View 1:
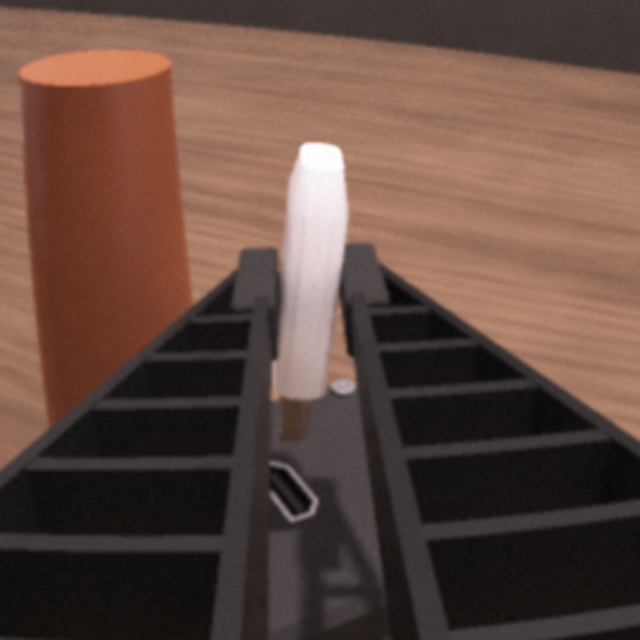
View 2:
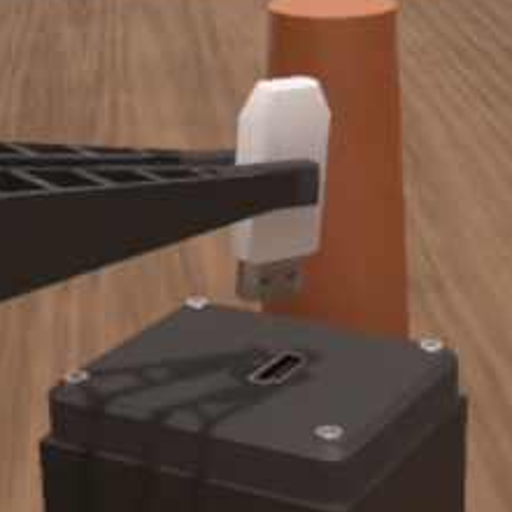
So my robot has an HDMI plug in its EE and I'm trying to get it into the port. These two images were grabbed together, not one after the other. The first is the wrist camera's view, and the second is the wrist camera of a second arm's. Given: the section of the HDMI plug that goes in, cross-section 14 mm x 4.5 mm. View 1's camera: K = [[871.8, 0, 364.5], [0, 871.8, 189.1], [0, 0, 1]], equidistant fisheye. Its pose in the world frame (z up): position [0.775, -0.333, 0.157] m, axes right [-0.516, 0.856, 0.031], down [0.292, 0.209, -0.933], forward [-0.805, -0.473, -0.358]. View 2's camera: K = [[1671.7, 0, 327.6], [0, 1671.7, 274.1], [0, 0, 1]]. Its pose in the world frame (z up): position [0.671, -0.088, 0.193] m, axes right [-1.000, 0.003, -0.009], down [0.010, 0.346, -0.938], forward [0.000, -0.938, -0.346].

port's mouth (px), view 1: (286, 488)
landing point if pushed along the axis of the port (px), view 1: (295, 499)
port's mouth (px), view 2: (280, 368)

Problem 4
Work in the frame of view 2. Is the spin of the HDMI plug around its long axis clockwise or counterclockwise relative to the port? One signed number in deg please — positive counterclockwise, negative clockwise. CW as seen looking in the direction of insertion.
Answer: -27
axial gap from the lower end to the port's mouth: 17.4 mm
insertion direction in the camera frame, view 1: [-0.03, 0.93, 0.36]

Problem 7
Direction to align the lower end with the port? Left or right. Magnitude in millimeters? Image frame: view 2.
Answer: right, 1.6 mm

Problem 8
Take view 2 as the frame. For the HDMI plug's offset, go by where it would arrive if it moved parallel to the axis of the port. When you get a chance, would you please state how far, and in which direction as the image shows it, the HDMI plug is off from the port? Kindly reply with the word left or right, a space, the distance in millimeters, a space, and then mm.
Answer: left 1.6 mm
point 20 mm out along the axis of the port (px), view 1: (284, 394)
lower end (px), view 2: (270, 293)

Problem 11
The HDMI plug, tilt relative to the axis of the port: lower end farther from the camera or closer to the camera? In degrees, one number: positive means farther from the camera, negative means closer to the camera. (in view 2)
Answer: 3

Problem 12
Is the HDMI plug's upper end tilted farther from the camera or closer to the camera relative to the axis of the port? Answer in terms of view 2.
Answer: closer
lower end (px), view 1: (293, 418)

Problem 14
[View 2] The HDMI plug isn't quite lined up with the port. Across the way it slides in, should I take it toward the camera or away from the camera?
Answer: away

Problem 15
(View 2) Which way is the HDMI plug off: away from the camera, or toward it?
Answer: toward
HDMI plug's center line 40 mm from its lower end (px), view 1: (319, 179)
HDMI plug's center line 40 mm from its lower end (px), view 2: (286, 101)
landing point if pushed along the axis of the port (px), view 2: (272, 373)

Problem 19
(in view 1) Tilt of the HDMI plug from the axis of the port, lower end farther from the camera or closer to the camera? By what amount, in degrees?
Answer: closer, 3°

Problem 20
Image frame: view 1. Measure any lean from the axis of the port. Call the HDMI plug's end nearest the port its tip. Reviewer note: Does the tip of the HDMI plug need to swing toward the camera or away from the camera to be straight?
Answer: The tip needs to swing 3° away from the camera.
